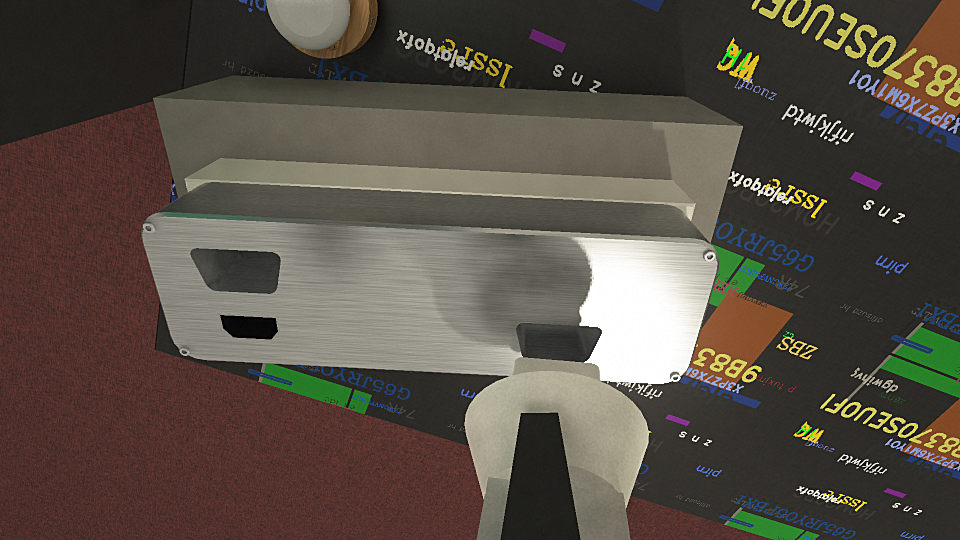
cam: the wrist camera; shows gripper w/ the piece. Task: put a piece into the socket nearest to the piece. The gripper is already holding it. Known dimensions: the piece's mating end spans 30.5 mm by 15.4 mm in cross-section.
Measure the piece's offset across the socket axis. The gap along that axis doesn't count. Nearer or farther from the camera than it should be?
farther
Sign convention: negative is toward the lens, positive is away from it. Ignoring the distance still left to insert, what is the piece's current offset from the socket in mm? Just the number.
5.0
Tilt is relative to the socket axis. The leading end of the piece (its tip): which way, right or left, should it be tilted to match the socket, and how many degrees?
Left, 6°
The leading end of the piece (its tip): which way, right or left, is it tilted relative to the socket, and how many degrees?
Right, 6°
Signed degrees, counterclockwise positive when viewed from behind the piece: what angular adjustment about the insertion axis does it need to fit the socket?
-3
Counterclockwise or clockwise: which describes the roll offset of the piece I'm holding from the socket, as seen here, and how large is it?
Counterclockwise, 3°.
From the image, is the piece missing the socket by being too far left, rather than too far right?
Yes
